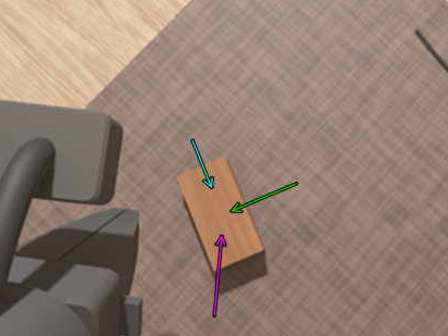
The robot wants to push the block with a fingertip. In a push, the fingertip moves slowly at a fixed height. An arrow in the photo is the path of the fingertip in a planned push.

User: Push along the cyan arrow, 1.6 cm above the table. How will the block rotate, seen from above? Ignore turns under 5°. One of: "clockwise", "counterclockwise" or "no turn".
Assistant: no turn
